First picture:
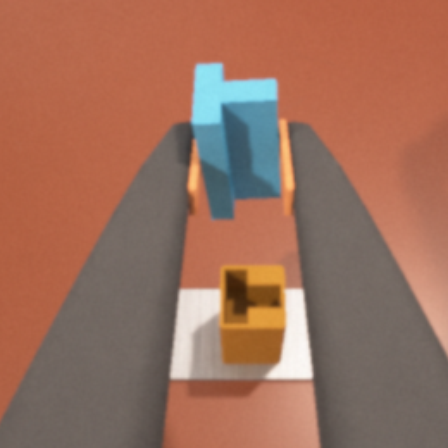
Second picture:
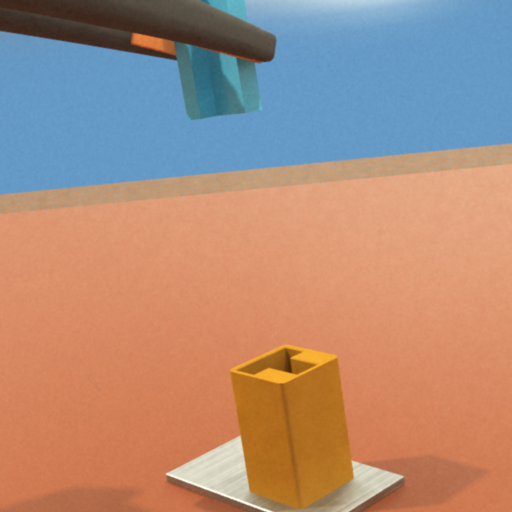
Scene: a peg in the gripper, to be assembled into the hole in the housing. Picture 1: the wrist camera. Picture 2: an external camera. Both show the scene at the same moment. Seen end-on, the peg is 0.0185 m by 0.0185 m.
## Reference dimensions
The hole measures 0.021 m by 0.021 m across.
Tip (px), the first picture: [246, 189]
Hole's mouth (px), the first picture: [252, 295]
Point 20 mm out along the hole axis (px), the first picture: [253, 272]
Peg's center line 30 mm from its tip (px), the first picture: [238, 116]
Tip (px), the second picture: [232, 113]
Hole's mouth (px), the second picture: [283, 363]
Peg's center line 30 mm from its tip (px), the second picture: [214, 7]
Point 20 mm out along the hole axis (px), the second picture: [274, 301]
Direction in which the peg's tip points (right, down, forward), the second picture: [0.15, 0.97, 0.19]
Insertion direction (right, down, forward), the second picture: [0.12, 0.96, 0.27]
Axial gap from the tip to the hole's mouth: 77.1 mm
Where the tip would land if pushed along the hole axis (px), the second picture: [271, 364]
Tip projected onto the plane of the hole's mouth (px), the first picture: [245, 302]

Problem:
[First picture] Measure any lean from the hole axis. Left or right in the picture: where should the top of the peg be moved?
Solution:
Right

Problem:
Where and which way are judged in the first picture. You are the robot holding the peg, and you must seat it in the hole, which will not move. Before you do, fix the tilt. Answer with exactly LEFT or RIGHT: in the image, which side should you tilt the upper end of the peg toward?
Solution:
RIGHT

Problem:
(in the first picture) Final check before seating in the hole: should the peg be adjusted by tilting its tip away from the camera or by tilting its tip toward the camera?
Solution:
It should be adjusted by tilting its tip 2° away from the camera.

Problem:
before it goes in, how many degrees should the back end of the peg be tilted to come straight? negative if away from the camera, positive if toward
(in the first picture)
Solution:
+2°

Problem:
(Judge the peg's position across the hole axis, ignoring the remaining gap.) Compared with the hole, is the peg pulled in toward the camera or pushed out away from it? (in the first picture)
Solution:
Pulled in

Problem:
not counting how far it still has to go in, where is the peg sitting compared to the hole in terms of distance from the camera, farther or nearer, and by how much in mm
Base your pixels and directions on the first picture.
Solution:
nearer, 2.7 mm
